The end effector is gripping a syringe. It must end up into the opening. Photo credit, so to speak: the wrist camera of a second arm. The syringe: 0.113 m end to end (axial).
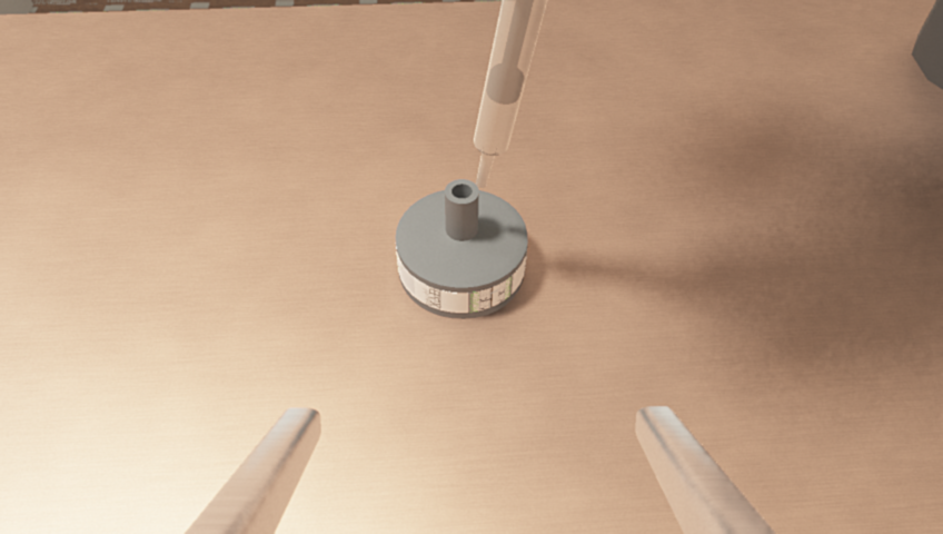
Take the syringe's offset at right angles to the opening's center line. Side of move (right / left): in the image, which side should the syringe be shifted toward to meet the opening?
Left

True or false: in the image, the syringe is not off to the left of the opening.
True

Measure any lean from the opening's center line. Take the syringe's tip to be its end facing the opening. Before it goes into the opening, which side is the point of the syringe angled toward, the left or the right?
It's angled toward the left.

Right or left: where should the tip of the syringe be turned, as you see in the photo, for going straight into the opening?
right

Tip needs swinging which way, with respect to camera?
Toward the camera.

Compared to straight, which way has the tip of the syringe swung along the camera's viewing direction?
Away from the camera
